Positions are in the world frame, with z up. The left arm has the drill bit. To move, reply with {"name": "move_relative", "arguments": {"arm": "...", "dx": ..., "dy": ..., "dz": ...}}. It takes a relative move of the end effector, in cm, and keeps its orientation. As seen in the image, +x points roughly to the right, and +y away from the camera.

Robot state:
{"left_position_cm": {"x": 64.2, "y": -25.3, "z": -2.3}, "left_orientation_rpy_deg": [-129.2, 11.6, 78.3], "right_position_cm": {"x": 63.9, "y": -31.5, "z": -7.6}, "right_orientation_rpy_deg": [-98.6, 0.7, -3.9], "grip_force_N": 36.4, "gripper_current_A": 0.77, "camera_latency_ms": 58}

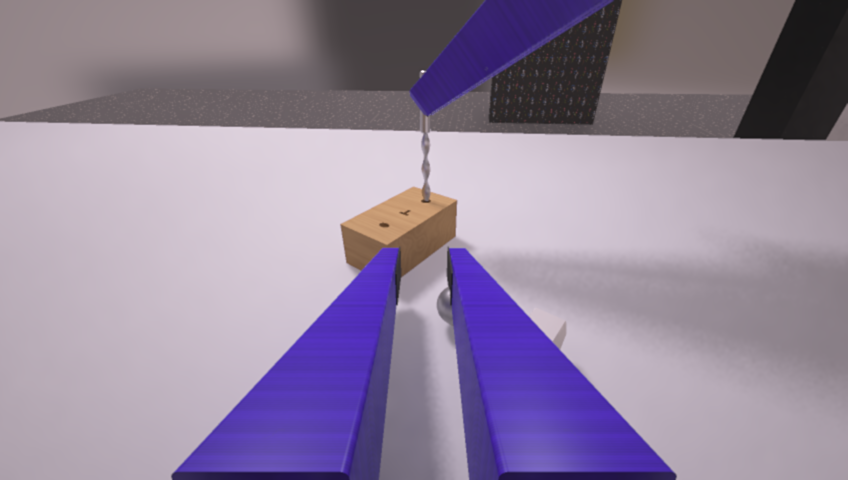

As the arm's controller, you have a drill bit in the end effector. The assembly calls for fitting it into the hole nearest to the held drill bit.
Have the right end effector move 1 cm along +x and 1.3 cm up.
{"name": "move_relative", "arguments": {"arm": "right", "dx": 1.0, "dy": 0.0, "dz": 1.3}}
